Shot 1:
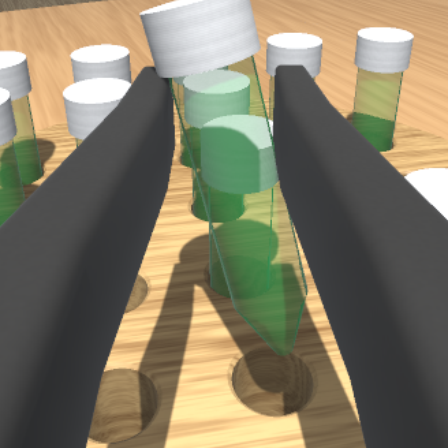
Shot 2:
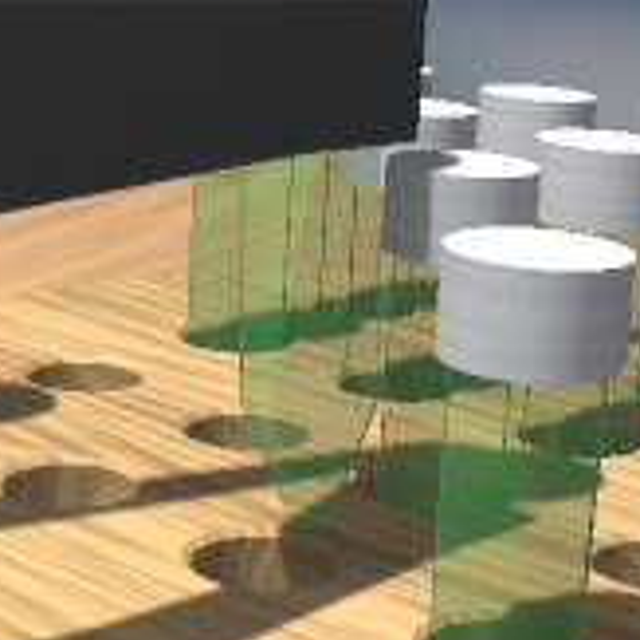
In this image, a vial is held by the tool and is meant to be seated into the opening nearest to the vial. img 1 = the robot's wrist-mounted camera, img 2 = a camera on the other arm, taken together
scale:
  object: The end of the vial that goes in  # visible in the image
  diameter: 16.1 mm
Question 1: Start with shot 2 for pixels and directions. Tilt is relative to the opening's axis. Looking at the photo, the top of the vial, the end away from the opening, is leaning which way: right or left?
left
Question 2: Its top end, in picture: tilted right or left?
left
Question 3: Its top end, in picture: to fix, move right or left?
right
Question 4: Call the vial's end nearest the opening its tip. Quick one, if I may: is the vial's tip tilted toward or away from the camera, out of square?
Toward
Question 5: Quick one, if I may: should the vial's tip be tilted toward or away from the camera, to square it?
Away
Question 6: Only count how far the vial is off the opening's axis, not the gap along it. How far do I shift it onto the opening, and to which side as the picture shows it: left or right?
4.8 mm to the left
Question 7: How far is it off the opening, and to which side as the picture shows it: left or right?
4.8 mm to the right
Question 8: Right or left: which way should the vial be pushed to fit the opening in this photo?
It should be pushed to the left.
